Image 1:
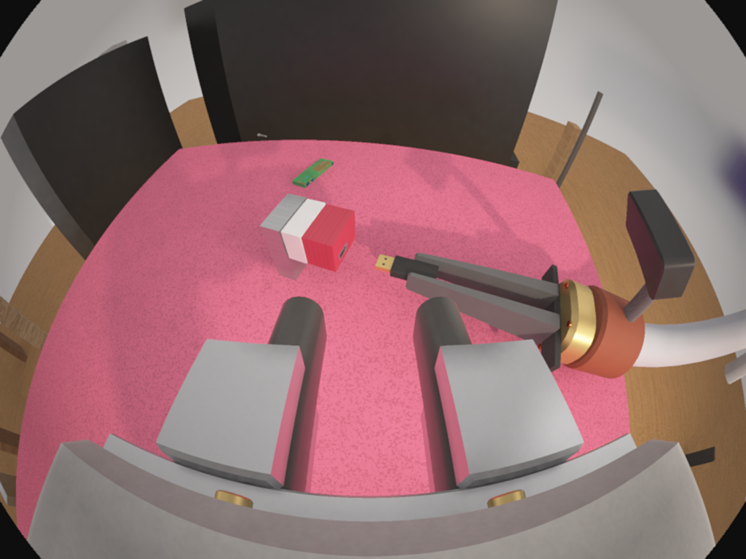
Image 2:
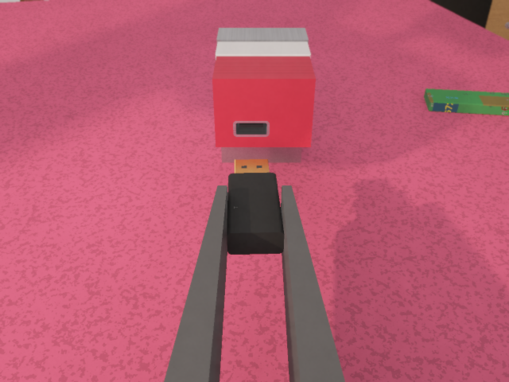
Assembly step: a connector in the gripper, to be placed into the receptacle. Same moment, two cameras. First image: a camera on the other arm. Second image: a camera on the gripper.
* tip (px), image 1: (377, 261)
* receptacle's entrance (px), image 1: (343, 251)
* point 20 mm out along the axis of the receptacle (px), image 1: (367, 258)
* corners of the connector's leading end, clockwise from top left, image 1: (379, 253), (379, 257), (374, 269), (374, 265)
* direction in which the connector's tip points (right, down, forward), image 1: [-0.95, -0.25, 0.18]
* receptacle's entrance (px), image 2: (251, 128)
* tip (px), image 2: (251, 164)
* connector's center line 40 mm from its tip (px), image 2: (255, 232)
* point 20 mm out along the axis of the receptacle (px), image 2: (251, 153)
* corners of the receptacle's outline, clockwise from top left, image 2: (235, 123), (267, 123), (266, 134), (235, 134)
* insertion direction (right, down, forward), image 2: [0.00, -0.56, 0.83]
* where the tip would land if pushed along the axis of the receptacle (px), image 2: (251, 128)
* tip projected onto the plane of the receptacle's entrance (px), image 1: (343, 251)
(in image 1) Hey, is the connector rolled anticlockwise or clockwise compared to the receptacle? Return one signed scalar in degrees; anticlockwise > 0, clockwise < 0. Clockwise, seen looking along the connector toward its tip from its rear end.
0
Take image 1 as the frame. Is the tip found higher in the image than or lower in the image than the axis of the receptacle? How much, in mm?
higher, 0.1 mm
